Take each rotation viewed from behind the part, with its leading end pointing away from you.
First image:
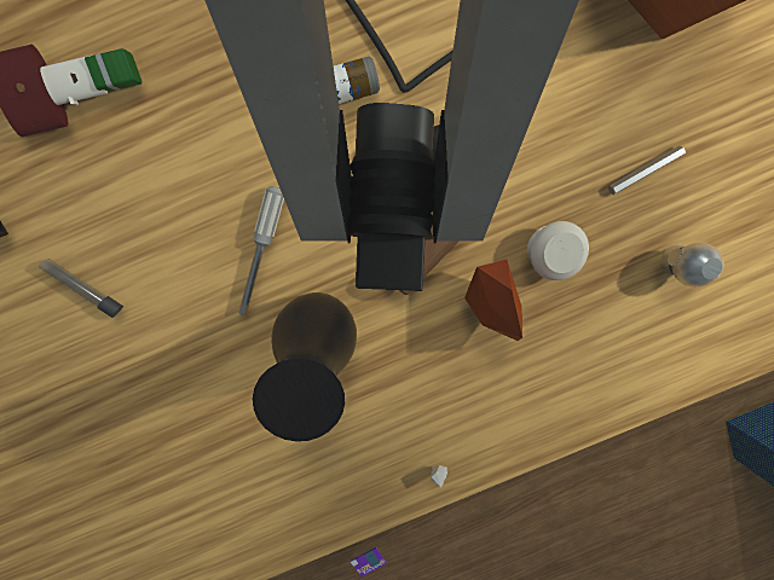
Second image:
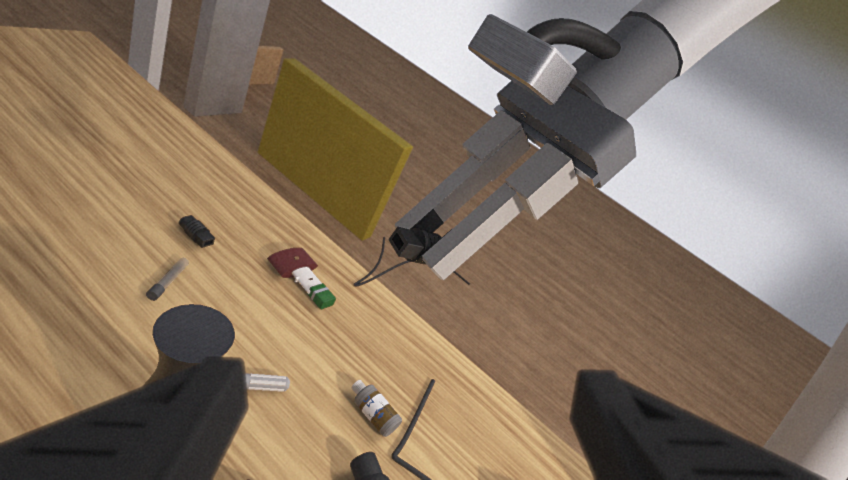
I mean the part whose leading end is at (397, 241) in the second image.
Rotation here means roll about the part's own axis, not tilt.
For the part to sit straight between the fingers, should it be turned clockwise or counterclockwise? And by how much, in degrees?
5.7° clockwise
